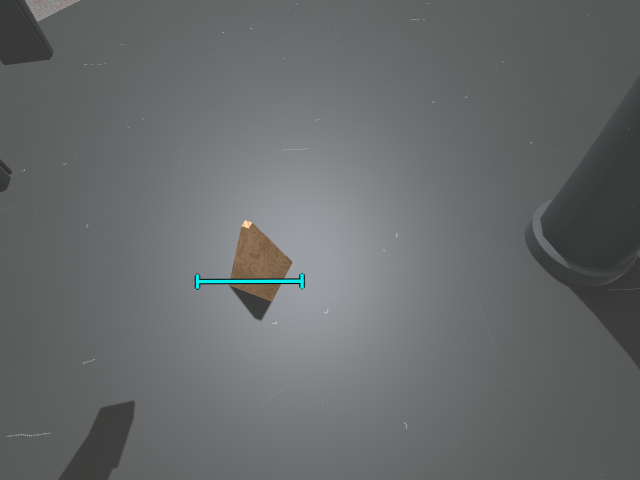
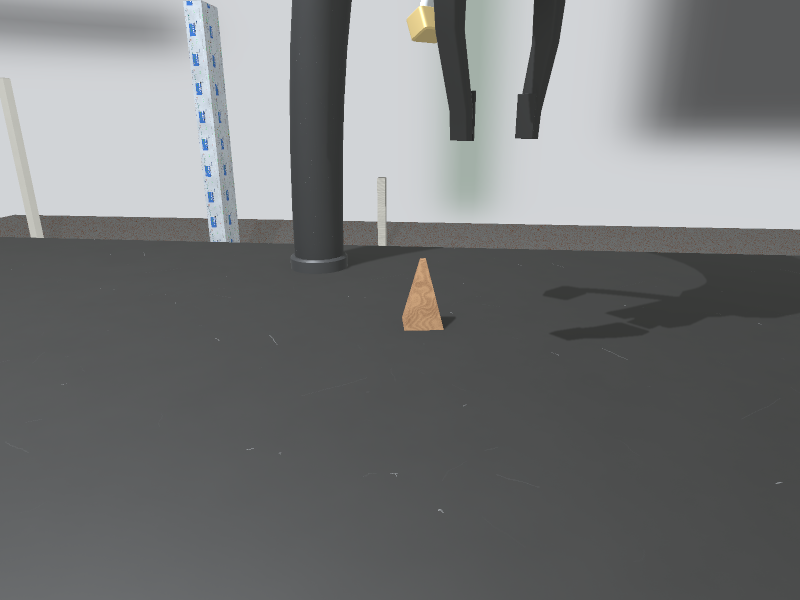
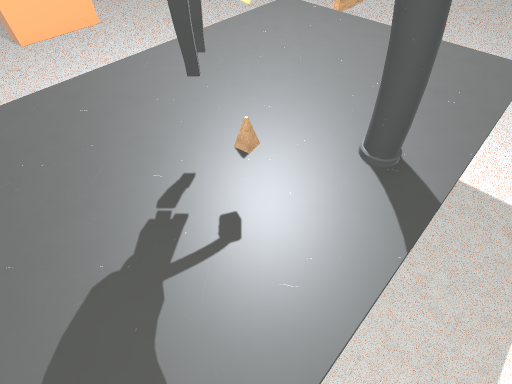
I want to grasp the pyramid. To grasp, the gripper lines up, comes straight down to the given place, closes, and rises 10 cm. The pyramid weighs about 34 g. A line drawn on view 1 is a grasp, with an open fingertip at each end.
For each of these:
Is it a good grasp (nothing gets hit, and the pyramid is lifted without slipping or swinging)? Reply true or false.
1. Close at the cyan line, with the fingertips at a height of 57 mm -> false
